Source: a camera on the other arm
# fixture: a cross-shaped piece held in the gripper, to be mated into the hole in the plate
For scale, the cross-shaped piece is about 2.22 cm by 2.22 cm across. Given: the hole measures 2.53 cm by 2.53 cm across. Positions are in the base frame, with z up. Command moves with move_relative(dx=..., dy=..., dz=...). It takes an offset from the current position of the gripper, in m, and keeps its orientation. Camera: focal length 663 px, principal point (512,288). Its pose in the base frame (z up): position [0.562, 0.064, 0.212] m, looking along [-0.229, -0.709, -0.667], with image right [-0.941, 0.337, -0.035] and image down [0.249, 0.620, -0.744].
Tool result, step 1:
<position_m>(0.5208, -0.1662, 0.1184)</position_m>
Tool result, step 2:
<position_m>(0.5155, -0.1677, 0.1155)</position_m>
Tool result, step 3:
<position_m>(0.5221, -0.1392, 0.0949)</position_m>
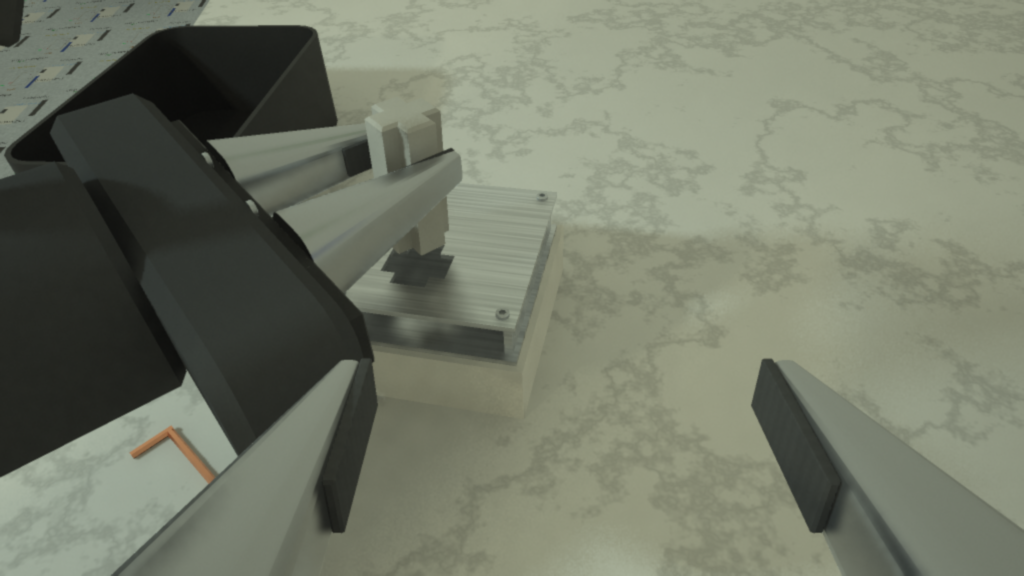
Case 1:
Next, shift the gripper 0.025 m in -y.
move_relative(dx=0.0000, dy=-0.0250, dz=0.0000)
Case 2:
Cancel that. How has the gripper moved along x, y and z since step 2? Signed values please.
(0.0066, 0.0285, -0.0206)
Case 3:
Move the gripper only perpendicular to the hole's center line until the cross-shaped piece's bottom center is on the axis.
move_relative(dx=0.0019, dy=0.0041, dz=0.0000)
